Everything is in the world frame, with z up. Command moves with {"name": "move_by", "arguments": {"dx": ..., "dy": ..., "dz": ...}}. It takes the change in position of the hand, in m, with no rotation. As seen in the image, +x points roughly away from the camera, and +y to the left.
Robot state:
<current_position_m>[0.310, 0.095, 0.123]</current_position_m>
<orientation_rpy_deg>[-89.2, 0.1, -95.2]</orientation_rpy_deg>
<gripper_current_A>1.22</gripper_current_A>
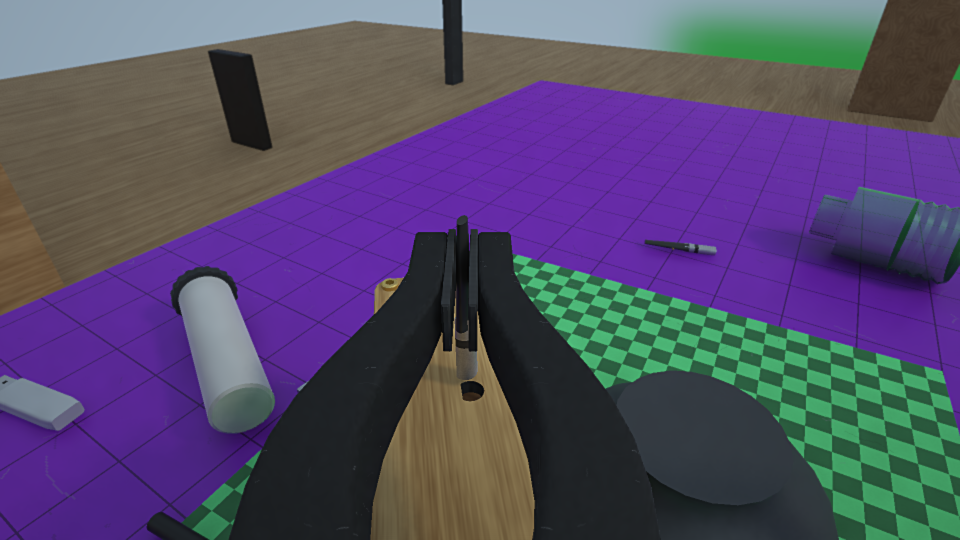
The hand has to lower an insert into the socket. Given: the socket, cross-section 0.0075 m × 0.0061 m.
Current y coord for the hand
0.095

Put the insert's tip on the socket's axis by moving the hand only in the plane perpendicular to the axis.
{"name": "move_by", "arguments": {"dx": -0.004, "dy": -0.001, "dz": 0.000}}
